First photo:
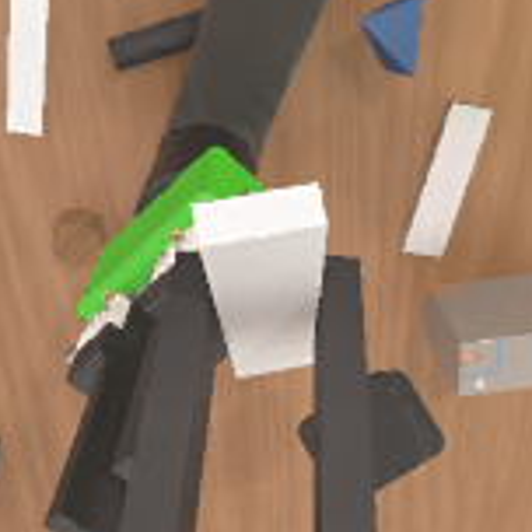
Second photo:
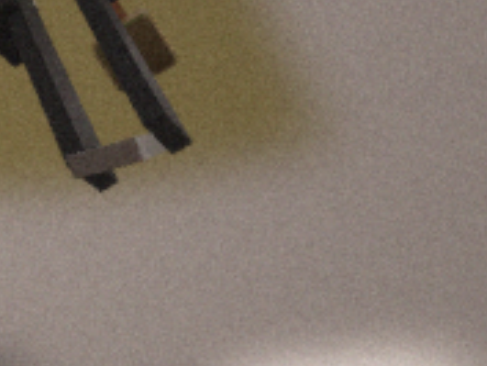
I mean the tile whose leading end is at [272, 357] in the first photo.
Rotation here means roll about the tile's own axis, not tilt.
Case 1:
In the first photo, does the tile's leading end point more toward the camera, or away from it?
Away

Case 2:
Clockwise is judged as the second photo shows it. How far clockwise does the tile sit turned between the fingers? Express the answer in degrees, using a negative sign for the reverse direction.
13

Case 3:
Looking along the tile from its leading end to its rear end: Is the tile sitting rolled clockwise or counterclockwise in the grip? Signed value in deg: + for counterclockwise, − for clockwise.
-13
